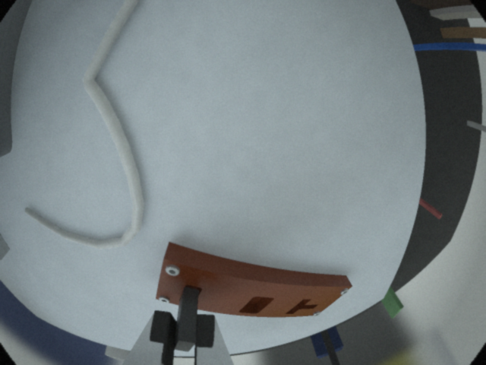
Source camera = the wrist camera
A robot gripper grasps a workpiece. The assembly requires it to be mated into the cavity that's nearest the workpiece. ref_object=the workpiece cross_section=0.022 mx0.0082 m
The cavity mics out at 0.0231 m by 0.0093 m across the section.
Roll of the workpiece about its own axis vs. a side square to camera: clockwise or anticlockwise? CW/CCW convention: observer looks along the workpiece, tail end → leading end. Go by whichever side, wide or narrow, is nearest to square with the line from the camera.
clockwise
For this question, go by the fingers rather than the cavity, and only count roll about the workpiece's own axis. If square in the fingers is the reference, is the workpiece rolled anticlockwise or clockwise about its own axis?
clockwise
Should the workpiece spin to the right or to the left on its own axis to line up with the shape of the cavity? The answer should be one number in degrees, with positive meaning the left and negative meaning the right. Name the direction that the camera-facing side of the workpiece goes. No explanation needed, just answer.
-3
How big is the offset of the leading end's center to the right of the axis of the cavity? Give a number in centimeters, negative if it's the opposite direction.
-0.08
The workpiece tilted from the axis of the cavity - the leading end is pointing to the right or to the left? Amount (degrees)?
0°
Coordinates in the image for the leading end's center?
[188, 297]
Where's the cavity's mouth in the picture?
[189, 295]
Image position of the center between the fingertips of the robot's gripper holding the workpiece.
[186, 318]
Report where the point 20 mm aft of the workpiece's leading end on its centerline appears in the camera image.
[185, 328]
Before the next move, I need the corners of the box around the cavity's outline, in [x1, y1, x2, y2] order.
[178, 284, 203, 304]
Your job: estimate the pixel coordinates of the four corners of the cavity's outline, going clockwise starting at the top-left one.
[186, 284], [203, 288], [193, 304], [178, 301]
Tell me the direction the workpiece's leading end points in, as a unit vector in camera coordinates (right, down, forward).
[-0.10, -0.39, 0.91]
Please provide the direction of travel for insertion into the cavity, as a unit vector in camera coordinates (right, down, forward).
[-0.09, -0.42, 0.90]
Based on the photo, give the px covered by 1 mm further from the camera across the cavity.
0.8
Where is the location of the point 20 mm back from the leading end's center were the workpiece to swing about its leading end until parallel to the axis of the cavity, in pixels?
[185, 328]
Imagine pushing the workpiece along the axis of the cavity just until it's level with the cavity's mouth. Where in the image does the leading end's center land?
[188, 295]
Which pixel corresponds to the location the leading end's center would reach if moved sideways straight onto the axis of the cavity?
[189, 297]
